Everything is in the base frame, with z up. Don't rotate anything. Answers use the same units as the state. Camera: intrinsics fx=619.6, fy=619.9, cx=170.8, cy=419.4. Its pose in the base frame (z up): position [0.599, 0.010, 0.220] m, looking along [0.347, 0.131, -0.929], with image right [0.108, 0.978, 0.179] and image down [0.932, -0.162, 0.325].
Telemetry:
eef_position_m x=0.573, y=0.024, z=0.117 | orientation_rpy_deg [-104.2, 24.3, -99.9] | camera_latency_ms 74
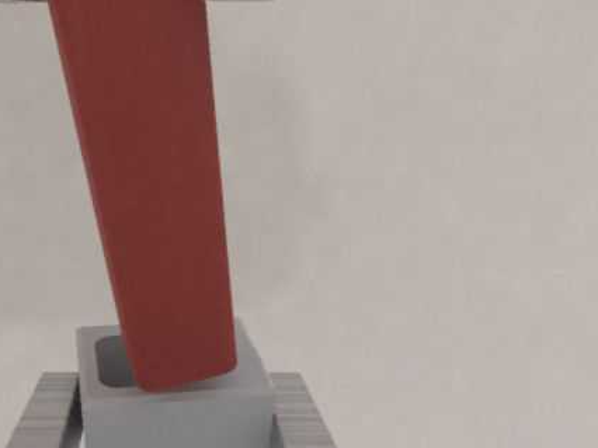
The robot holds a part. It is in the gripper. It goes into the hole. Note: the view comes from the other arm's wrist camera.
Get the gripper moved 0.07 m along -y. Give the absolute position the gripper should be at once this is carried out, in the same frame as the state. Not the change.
x=0.573, y=-0.046, z=0.117
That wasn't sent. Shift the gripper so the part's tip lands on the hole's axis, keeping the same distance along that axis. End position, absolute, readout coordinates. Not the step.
x=0.570, y=0.018, z=0.110
